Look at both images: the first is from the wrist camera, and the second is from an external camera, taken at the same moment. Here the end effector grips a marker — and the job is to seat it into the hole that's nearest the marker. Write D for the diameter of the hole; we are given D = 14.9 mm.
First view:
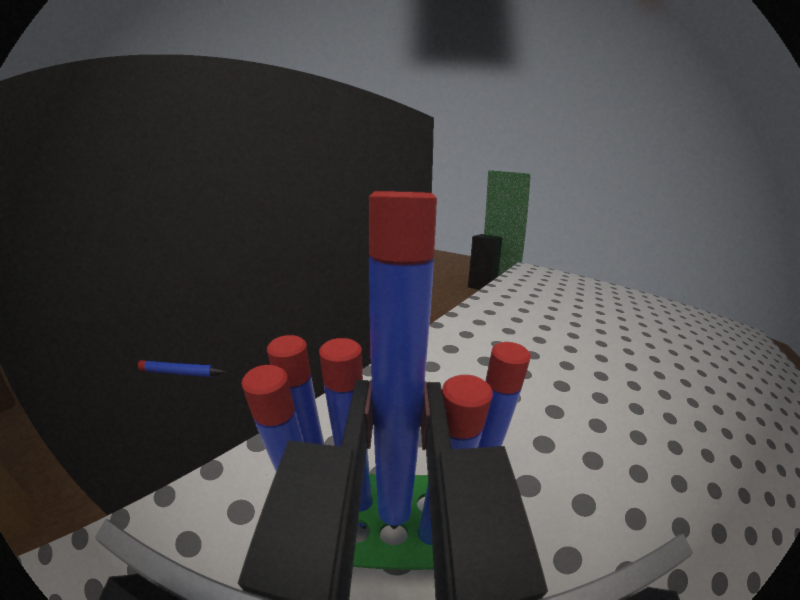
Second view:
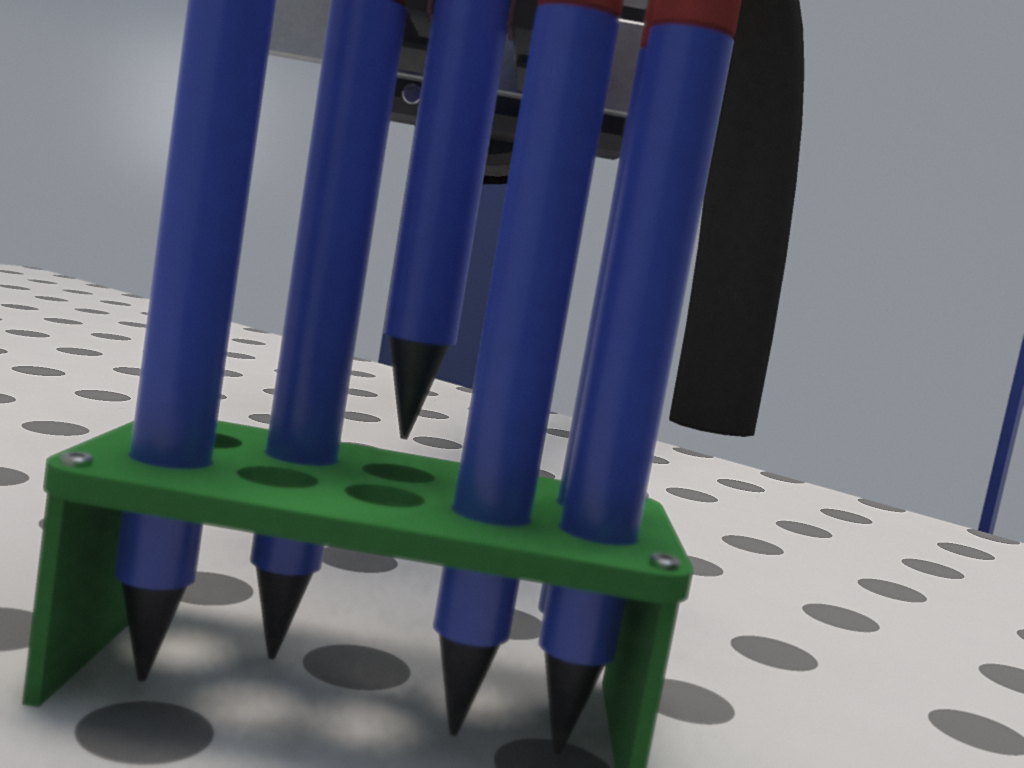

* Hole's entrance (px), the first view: (393,533)
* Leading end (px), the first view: (394,528)
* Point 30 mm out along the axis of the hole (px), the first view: (394,509)
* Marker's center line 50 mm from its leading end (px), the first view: (395,479)
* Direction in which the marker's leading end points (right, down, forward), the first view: [-0.02, 0.93, 0.36]
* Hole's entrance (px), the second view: (398,472)
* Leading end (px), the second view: (403,438)
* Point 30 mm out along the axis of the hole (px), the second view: (422,326)
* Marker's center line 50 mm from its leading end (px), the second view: (443,190)
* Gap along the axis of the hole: 7 mm
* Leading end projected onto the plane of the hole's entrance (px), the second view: (398,472)
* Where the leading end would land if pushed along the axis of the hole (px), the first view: (393,533)
